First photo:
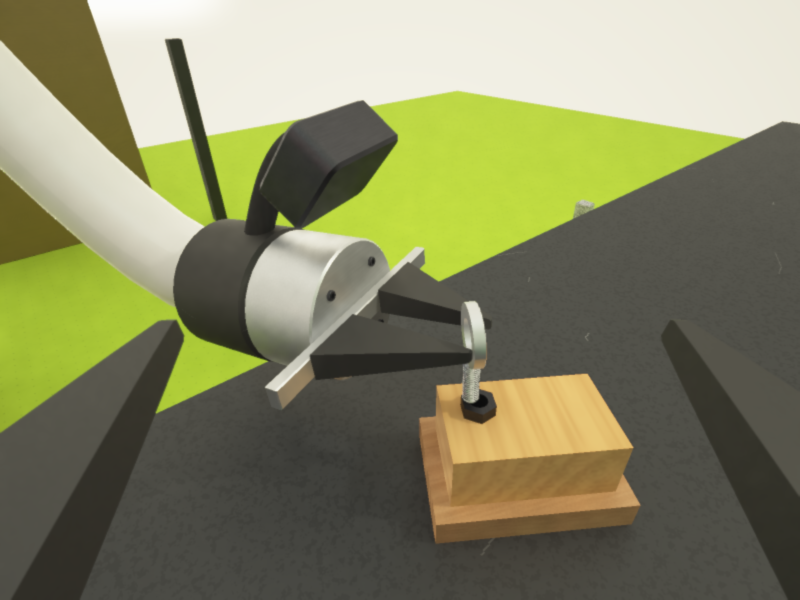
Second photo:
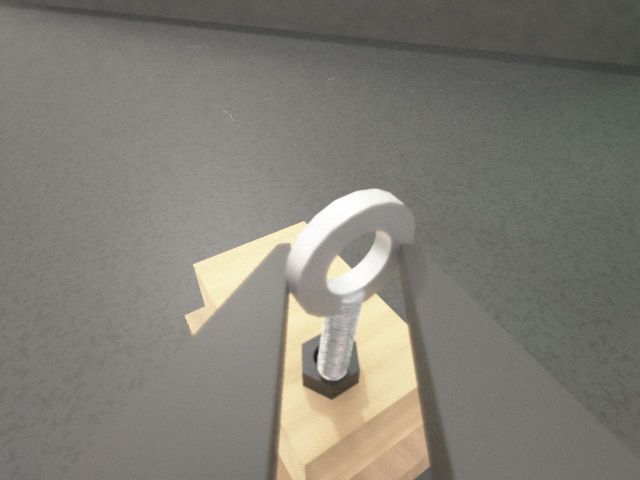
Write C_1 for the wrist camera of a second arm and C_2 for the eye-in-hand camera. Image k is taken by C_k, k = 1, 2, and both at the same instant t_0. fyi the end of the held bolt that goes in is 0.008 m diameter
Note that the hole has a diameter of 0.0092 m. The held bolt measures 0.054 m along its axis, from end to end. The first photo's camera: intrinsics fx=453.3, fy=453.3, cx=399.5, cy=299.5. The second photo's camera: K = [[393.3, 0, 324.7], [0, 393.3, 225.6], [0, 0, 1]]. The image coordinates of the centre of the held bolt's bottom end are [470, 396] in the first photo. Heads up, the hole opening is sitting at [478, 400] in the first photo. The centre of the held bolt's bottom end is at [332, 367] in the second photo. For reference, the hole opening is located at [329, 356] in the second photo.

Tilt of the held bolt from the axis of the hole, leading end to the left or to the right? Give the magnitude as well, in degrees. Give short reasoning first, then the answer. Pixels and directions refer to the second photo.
Leading end at [332, 367]
50 mm back along its center line: [360, 215]
If it were straight, that would be at [335, 214]
The difference has a component of 25.1 px to the right
At about 5.47 px/mm, that's 25.1 / 5.47 = 4.6 mm
Its top leans asin(4.6 / 50) = 5° that way, so its leading end points to the left
Answer: Left, 5°
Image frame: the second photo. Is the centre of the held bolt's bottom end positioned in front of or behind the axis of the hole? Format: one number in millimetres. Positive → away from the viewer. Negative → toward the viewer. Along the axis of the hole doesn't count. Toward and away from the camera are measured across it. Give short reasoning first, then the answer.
The second photo: leading end at [332, 367], hole at [329, 356]
The first photo: leading end at [470, 396], hole at [478, 400]
Let g be the gap along the axis, d the offset away from the second photo's camera, and s the offset to the right in the second photo
s ≈ 0.6 mm
In the second photo it looks -2.6 mm out along the axis: 0.54 g + 0.84 d = -2.6
In the first photo it looks 1.3 mm out along the axis: 0.7 g - 0.21 d - 0.68 s = 1.3
Solving: g = 1.3 mm, d = -3.9 mm
Answer: -3.9
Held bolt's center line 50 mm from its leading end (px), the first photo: [473, 317]
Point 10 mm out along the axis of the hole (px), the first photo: [480, 385]
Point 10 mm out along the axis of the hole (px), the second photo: [330, 334]
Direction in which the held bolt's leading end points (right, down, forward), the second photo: [-0.09, 0.78, 0.62]
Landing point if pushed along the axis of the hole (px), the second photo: [332, 369]
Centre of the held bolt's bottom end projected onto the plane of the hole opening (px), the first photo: [470, 398]
